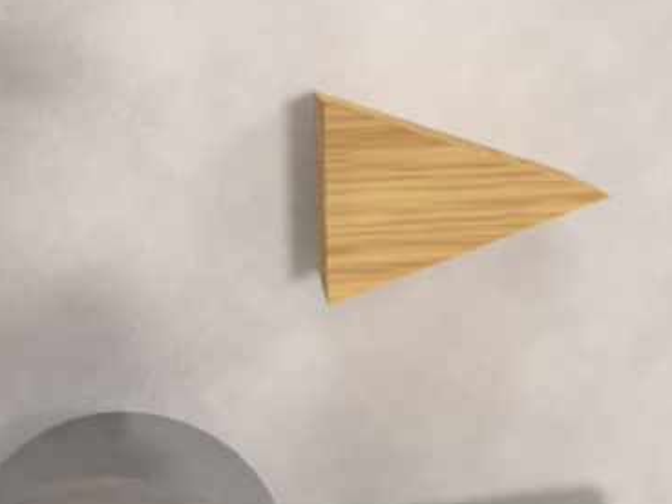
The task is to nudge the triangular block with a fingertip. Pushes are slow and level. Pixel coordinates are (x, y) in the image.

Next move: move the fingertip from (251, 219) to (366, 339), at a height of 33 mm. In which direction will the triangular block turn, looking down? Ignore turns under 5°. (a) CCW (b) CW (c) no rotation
a
